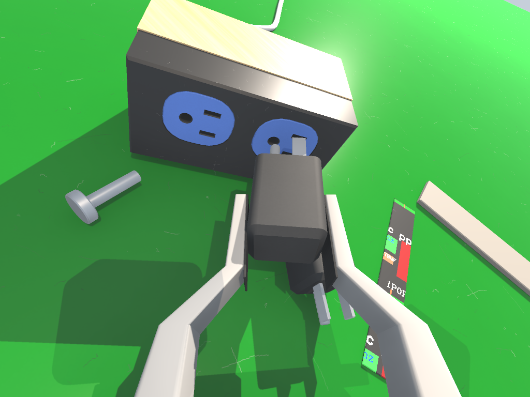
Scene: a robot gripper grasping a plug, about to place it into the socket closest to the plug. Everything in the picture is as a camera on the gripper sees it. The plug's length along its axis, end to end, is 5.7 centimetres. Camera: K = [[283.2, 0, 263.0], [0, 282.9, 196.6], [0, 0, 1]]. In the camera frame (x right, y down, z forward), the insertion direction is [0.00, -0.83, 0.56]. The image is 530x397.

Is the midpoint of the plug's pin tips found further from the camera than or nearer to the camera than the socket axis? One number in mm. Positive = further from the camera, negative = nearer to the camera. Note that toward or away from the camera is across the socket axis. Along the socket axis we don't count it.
-0.5

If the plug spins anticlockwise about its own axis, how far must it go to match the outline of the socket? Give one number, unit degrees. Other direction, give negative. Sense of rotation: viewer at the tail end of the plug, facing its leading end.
-19

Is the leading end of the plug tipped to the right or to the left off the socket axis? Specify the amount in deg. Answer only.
right, 3 deg

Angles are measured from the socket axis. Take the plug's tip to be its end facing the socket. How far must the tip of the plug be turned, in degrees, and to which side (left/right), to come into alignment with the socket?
3 degrees, left

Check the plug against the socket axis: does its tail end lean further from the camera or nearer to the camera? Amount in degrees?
nearer, 5 deg

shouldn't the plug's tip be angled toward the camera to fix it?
yes
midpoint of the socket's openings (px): x=284, y=144
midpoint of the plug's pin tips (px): x=287, y=147
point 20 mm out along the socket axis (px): x=286, y=174
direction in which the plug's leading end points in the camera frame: [0.07, -0.77, 0.63]
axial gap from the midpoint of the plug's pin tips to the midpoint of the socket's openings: 3.3 mm
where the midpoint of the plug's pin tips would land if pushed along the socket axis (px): x=286, y=143
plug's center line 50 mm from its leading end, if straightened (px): x=293, y=239
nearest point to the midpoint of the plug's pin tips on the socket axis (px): x=284, y=148
